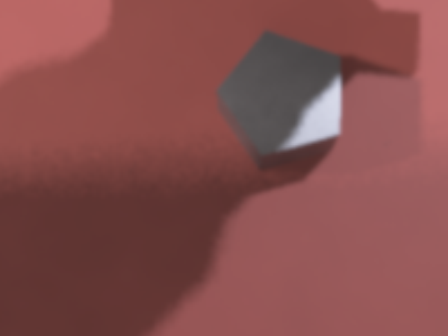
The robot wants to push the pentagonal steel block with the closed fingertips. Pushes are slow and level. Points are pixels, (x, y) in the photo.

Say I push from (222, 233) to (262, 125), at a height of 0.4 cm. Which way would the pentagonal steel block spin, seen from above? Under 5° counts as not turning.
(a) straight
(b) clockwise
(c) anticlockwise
a
